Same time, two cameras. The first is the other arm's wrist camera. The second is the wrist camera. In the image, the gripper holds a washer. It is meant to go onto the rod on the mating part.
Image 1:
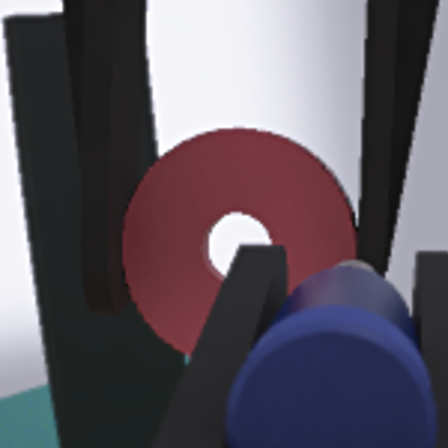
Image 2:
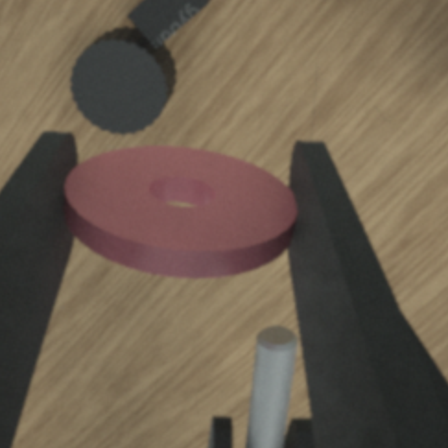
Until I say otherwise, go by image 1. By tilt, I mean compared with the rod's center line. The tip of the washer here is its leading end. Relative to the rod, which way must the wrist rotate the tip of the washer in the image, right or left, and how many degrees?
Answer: Right, 4 degrees
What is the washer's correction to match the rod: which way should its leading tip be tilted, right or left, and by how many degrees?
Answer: Right, 4 degrees
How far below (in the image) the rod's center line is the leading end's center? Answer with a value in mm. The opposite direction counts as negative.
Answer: -3.1
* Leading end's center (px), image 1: [236, 249]
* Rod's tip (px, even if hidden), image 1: [352, 288]
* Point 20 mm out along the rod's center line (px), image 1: [355, 272]
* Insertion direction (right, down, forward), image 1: [0.01, 0.07, -1.00]
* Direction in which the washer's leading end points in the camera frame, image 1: [-0.06, 0.07, -1.00]
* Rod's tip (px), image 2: [277, 335]
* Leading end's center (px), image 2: [179, 217]
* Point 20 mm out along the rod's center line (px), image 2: [288, 238]
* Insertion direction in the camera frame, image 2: [-0.03, 0.93, 0.37]
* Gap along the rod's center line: 24.6 mm
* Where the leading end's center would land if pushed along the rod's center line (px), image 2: [176, 340]
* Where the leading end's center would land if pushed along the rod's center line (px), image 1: [214, 264]
